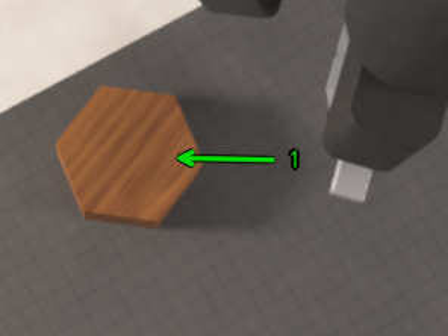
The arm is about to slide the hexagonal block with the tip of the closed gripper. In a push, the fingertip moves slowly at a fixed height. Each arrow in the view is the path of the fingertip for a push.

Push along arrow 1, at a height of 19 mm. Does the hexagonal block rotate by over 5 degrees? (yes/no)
no
